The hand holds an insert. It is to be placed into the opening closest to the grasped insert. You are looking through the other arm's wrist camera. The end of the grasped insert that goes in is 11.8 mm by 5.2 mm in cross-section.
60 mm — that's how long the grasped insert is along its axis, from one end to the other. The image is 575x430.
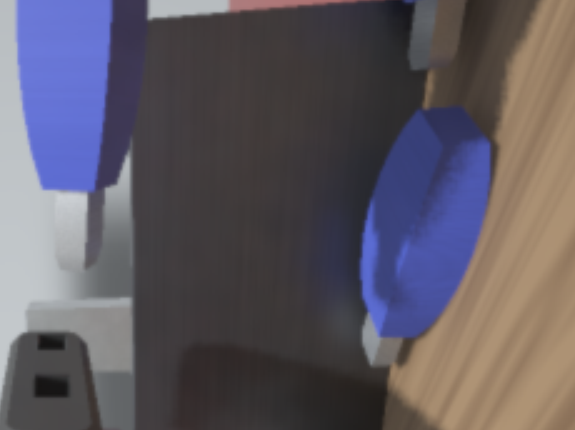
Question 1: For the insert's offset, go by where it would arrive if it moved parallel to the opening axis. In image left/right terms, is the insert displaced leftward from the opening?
No
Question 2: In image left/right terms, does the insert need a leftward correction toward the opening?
Yes
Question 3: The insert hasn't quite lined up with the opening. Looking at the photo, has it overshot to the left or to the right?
It has overshot to the right.
